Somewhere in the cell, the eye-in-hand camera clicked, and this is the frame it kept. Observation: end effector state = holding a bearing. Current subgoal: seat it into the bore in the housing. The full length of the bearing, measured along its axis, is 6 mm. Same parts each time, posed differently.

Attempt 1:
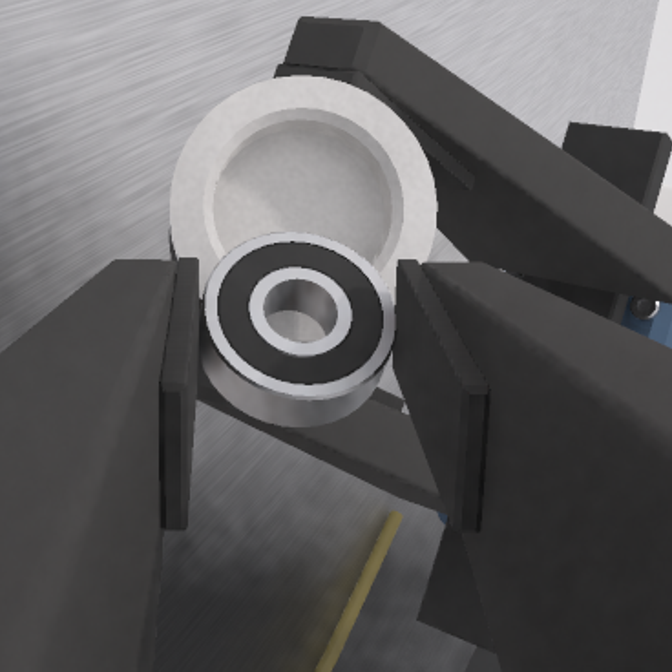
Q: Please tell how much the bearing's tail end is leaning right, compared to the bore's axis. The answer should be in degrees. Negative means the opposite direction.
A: 4
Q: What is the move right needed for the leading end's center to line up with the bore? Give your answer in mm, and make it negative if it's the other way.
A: 2.2
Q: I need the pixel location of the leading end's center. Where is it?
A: (291, 341)
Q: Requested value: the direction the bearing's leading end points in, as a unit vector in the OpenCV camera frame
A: [-0.09, 0.57, 0.82]

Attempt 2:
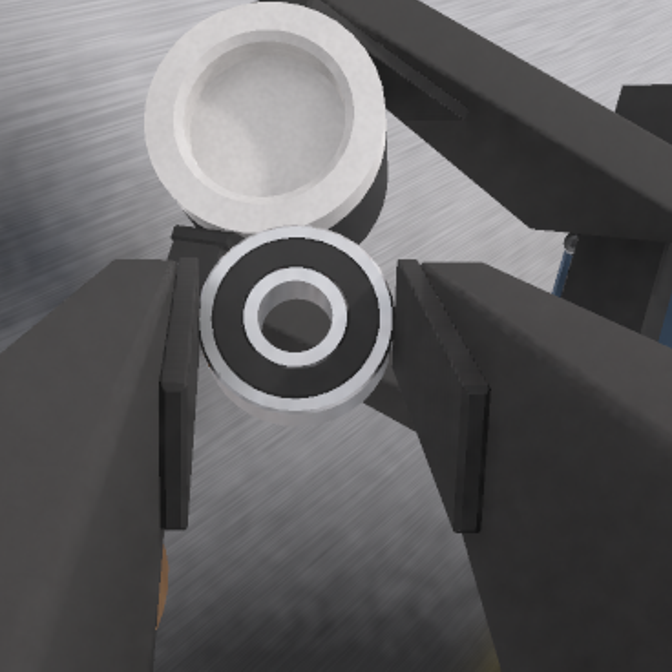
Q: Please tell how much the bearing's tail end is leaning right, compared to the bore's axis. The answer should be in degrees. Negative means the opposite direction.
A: 3
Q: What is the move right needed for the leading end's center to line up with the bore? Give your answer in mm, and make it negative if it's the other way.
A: -5.2
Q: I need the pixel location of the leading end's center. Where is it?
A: (297, 333)
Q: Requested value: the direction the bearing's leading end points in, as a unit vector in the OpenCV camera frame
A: [0.11, 0.34, 0.93]

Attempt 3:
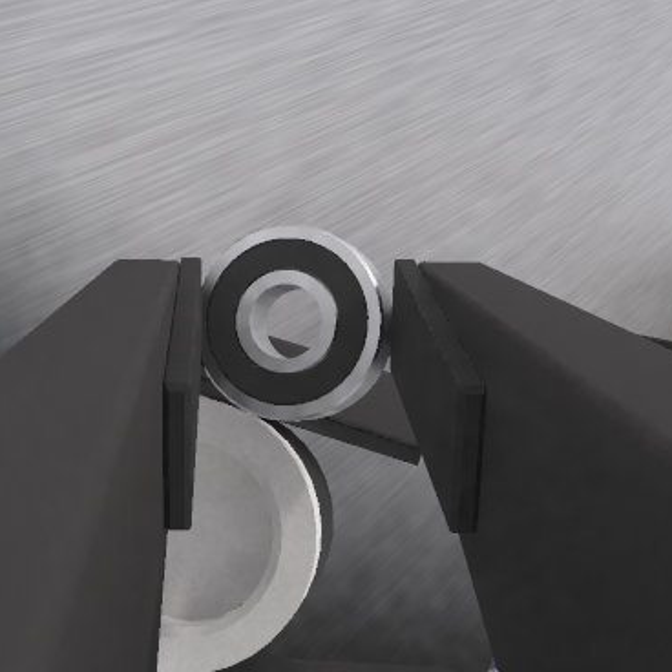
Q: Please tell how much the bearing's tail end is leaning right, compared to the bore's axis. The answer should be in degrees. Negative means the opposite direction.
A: -9
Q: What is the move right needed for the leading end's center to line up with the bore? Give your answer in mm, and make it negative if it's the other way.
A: -14.3
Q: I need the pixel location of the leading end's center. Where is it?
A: (300, 324)
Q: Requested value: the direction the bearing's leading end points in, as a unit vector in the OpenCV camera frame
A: [0.32, 0.12, 0.94]

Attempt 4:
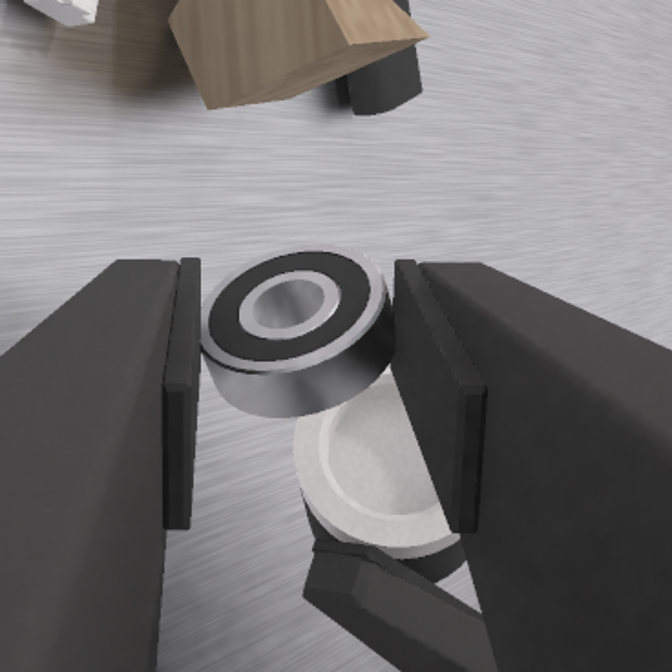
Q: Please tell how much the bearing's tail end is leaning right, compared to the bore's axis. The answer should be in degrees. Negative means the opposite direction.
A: -10
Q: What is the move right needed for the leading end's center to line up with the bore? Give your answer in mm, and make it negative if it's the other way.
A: 10.2
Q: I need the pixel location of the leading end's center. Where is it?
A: (303, 348)
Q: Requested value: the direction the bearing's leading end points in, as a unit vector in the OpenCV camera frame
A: [0.30, 0.78, 0.55]

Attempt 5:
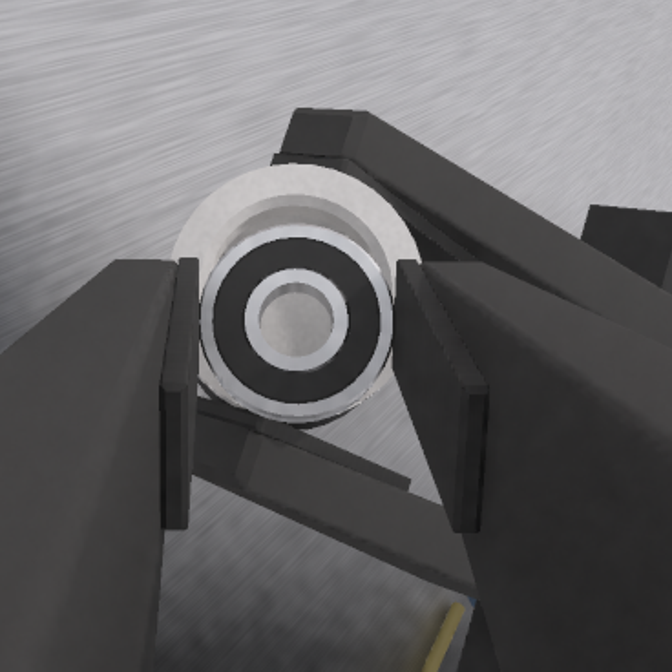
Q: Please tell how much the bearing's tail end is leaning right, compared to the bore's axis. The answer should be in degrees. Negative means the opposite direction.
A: -2
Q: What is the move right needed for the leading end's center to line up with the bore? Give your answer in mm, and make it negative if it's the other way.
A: 0.5
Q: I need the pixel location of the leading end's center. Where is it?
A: (295, 327)
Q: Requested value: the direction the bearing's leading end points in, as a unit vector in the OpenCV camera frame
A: [0.07, 0.20, 0.98]

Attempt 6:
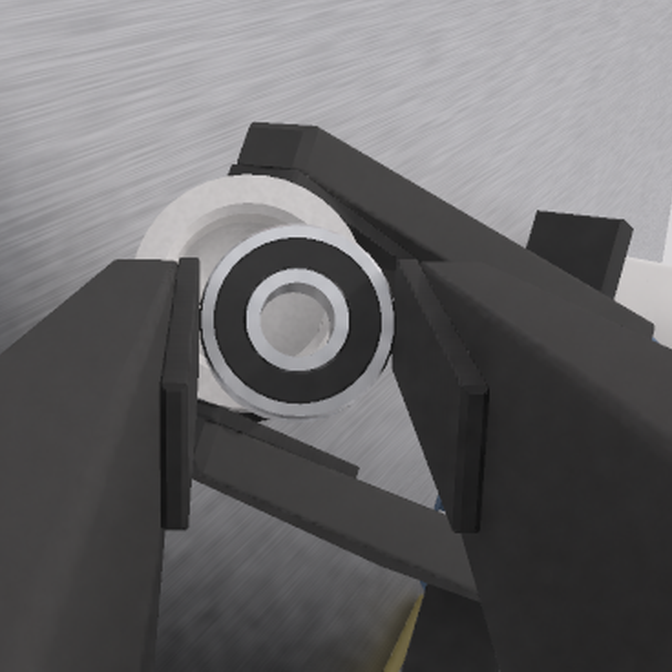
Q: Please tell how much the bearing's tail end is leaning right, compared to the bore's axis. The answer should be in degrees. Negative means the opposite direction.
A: 0
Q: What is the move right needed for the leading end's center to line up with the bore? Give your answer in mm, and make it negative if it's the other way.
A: -4.3
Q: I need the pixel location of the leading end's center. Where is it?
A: (294, 327)
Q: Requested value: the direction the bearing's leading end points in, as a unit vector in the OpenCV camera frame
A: [0.01, 0.20, 0.98]
